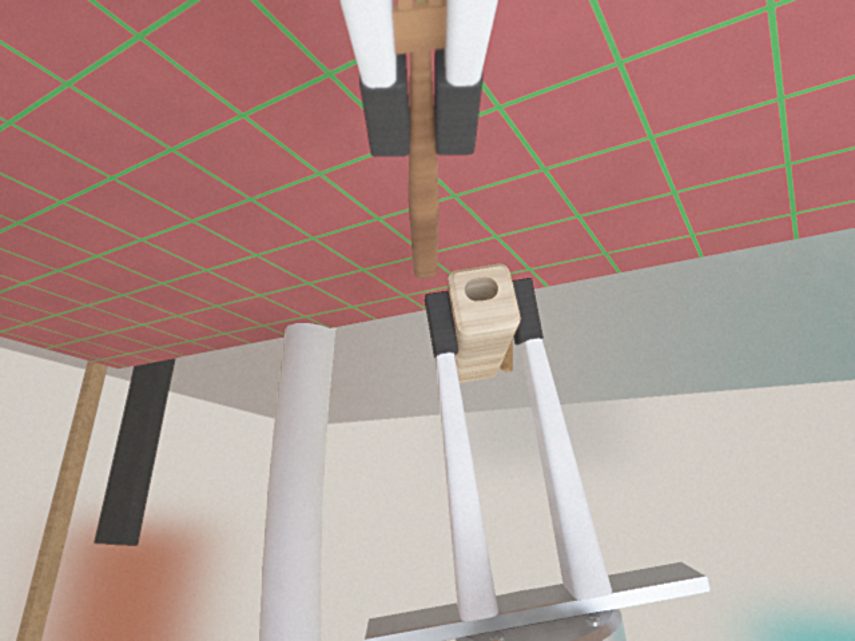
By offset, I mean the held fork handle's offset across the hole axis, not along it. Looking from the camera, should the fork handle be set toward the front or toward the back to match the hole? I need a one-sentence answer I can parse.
It should be set toward the front.

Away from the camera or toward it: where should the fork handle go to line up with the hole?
Toward it

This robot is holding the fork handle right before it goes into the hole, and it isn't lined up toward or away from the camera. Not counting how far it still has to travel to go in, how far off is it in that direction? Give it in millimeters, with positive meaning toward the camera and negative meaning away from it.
-3.0 mm

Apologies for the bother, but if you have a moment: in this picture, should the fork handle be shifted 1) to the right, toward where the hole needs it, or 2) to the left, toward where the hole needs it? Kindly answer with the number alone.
1

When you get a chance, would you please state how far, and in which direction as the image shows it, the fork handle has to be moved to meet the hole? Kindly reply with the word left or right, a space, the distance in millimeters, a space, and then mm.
right 21.7 mm

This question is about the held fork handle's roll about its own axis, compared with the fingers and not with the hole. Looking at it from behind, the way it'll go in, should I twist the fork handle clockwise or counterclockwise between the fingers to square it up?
clockwise

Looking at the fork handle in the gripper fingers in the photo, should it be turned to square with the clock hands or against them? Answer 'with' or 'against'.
with

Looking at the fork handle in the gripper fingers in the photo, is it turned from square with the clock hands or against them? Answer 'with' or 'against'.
against
